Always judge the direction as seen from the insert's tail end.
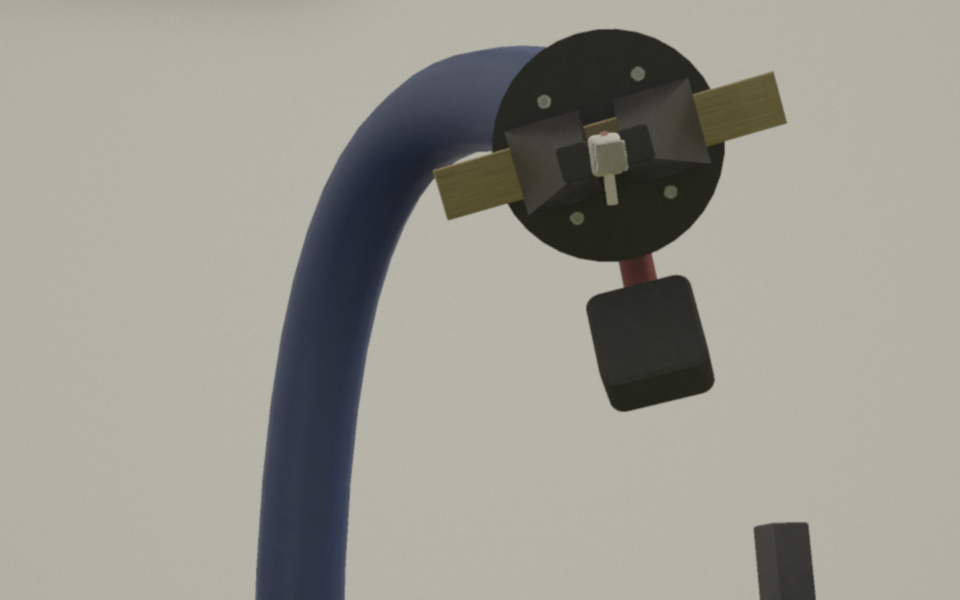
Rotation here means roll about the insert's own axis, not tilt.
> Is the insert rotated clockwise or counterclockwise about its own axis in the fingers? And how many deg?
counterclockwise, 8°
